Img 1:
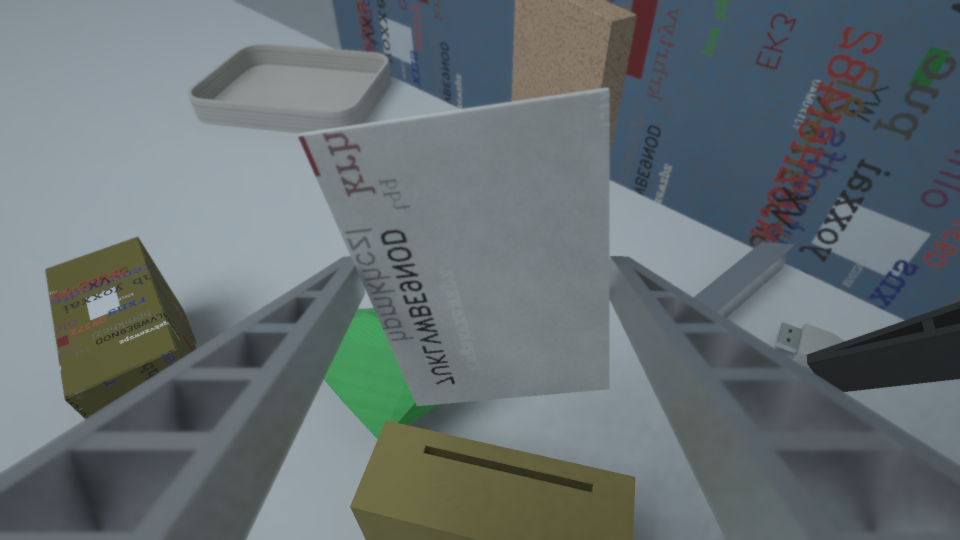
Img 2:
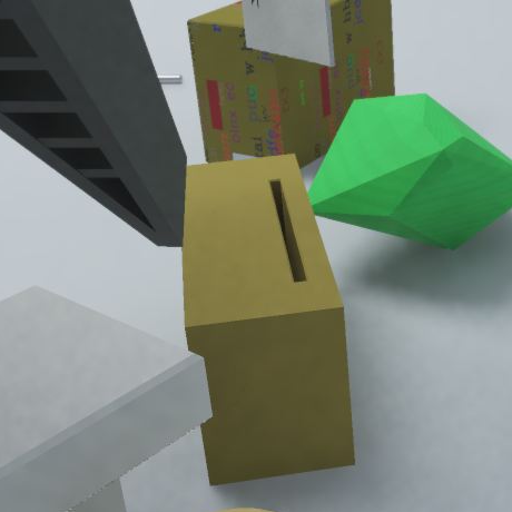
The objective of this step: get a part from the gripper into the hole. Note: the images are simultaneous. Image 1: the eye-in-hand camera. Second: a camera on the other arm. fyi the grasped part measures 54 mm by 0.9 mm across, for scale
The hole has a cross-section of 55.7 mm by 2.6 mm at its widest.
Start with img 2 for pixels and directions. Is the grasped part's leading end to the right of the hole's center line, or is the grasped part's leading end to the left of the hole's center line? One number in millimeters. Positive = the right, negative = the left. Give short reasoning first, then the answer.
Tip at (286,55), hole at (286,225)
Gap along the axis ≈ 37.5 mm
Pushed straight in, it lands at (301,222)
Its miss has a component of 15.0 px to the right
Scale that way ≈ 4.49 px/mm
Offset = 15.0 / 4.49 = 3.3 mm
=> 3.3
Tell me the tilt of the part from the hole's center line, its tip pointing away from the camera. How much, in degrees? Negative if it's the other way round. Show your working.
If it were straight, the part would be seen about 75° from end-on
It's seen about 84° from end-on
Its upper end leans 84 - 75 = 9° further from the camera, so its tip points nearer to the camera
=> -9
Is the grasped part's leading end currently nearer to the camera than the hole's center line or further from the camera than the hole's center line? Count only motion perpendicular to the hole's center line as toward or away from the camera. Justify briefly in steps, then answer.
Img 2: tip at (286,55), hole at (286,225)
Img 1: tip at (511,396), hole at (506,467)
Let g be the gap along the axis, d the offset away from img 2's camera, and s the offset to the right in img 2
s ≈ 3.3 mm
In img 2 it looks 34.5 mm out along the axis: 0.91 g + 0.41 d = 34.5
In img 1 it looks 0.1 mm across the axis (right is positive): -0.98 d + 0.22 s = 0.1
Solving: g = 37.6 mm, d = 0.6 mm
=> Further
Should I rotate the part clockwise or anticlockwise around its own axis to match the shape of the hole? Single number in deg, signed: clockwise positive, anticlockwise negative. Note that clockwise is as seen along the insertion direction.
14
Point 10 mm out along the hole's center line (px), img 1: (507,453)
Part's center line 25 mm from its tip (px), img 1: (498,339)
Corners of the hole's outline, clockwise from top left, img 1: (426,445), (593,483), (592,491), (423,452)
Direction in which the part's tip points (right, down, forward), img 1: [0.16, 0.73, 0.67]
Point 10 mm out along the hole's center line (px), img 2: (282,183)
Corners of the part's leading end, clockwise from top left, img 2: (248,48), (252,47), (332,65), (327,66)
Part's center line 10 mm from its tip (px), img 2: (281,5)
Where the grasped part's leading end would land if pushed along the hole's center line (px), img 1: (507,457)
